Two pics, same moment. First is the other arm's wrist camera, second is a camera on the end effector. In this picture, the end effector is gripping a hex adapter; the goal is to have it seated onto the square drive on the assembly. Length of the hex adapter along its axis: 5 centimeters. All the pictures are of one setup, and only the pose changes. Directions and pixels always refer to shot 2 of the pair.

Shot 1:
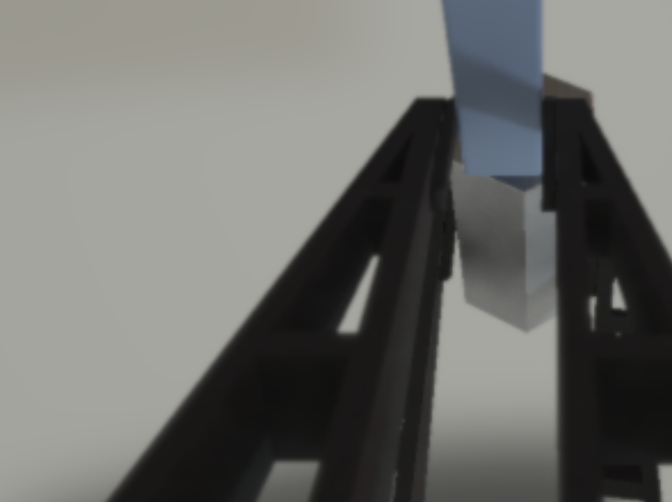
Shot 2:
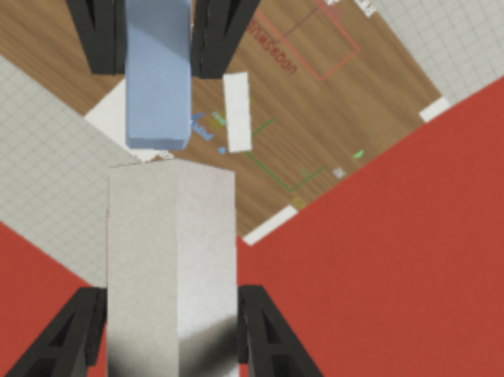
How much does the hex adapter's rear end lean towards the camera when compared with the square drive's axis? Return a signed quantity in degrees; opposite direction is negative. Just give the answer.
+7
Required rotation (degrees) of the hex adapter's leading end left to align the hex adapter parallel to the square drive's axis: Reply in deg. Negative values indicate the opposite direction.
0
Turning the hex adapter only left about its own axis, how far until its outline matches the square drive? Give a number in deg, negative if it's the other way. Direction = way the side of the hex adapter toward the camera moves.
+2
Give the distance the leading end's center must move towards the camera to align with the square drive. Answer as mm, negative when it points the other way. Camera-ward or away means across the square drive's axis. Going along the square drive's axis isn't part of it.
+8
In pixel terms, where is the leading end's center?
(168, 179)
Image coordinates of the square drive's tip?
(156, 144)

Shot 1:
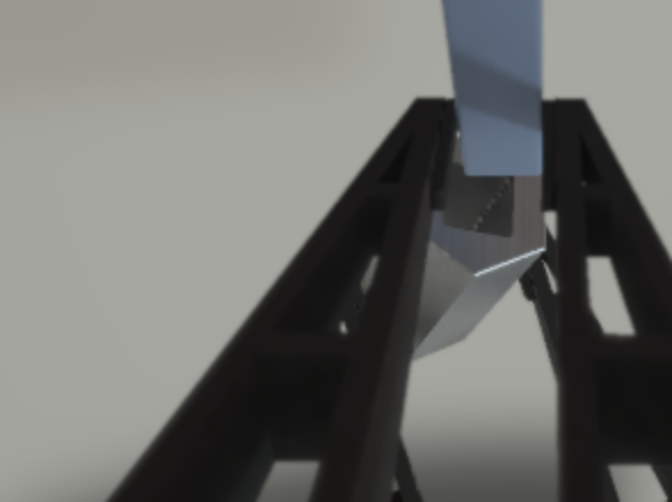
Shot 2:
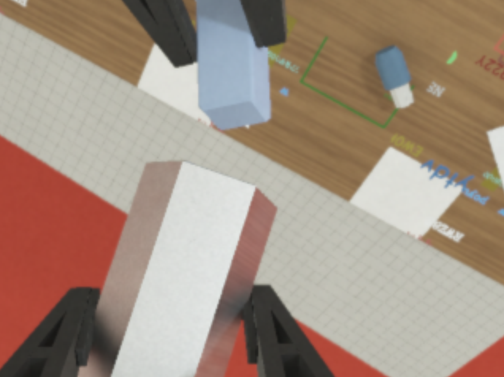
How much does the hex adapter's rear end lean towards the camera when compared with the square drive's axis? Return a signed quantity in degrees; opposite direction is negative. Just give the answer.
-7
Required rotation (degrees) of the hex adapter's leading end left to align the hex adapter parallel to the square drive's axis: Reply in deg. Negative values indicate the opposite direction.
+19
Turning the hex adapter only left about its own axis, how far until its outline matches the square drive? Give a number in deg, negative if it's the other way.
-1
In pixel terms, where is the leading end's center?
(212, 184)
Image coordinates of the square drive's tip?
(235, 116)

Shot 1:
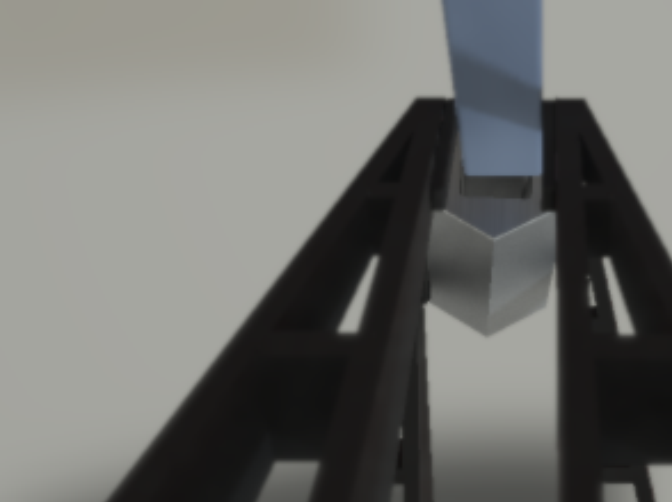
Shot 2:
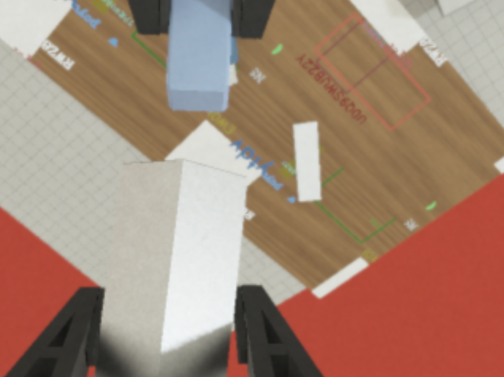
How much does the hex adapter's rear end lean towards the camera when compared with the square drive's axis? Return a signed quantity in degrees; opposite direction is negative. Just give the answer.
0
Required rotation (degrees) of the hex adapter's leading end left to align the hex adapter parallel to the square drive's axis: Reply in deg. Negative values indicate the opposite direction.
+4
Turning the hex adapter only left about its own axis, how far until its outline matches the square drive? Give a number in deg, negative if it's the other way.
0
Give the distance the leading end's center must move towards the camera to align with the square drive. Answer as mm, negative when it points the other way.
+5
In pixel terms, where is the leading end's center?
(185, 179)
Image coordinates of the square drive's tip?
(197, 101)

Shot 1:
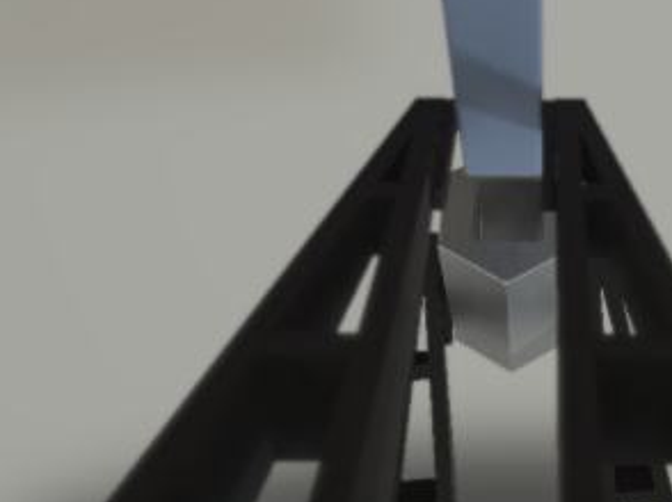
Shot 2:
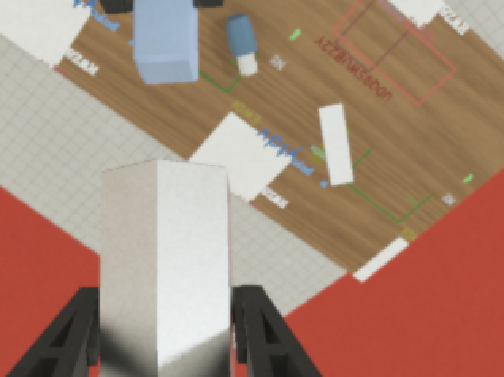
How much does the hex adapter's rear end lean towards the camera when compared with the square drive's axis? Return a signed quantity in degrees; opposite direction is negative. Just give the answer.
0
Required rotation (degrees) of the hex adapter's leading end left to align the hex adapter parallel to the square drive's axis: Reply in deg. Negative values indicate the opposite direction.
0
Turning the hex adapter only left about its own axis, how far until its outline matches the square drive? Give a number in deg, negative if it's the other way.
0
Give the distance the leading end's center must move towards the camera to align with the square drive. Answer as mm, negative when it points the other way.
0
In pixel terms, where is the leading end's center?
(168, 179)
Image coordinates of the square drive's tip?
(166, 72)

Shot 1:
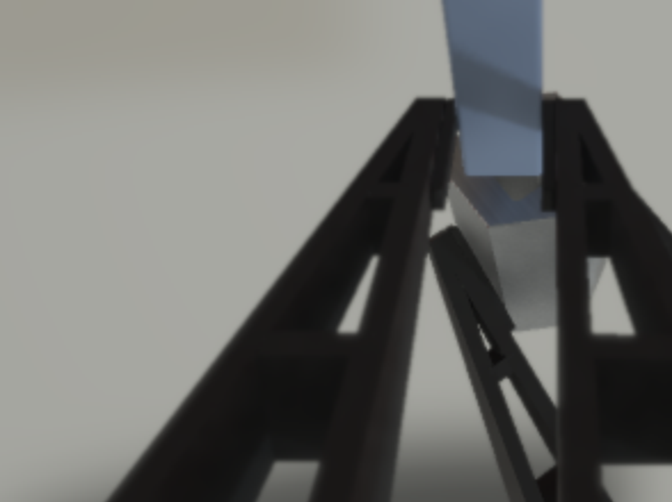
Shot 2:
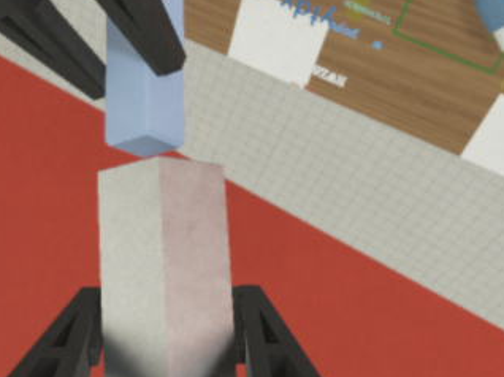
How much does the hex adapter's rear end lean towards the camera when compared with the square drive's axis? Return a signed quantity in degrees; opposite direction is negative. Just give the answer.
+2
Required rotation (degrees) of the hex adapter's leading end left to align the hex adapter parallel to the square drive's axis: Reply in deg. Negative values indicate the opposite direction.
-2
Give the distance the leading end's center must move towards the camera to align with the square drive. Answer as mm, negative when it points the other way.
0
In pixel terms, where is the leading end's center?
(162, 179)
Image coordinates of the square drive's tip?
(145, 146)

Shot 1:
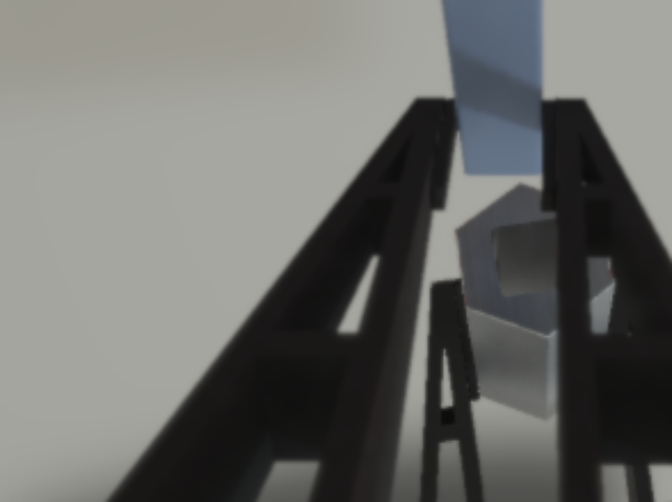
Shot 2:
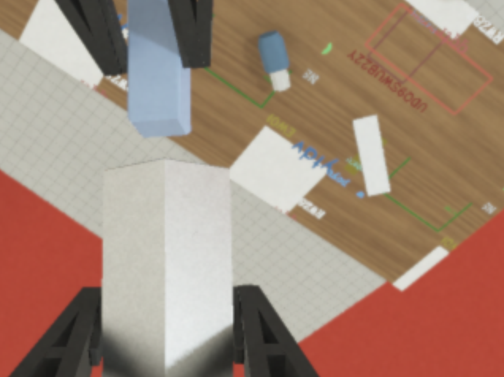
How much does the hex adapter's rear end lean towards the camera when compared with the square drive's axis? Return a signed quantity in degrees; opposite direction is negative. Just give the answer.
0
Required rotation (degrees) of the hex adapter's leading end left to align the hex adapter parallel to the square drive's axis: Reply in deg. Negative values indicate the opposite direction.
0
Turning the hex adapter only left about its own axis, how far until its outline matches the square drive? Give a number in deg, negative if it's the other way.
+10
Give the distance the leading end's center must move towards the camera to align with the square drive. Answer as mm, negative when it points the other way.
-13
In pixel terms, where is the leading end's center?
(168, 179)
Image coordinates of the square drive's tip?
(159, 128)
